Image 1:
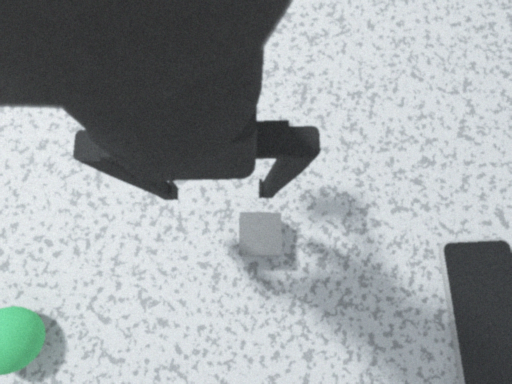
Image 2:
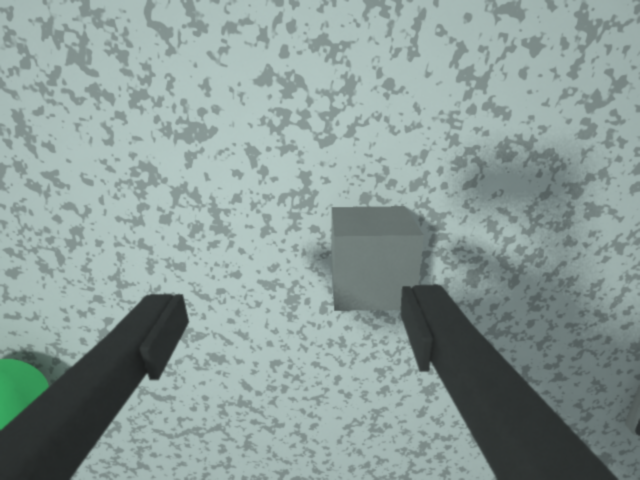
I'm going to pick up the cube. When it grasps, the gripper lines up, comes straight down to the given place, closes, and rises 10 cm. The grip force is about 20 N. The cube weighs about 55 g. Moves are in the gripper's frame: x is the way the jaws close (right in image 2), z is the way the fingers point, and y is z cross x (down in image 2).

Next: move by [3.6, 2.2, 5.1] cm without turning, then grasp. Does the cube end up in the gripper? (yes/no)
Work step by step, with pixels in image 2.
Open fingertips: [316, 280] and [457, 275]
Their height above the table: 4.8 cm
Way in: clear.
Between the pads: nothing. They close 0.8 cm short of it.
Answer: no
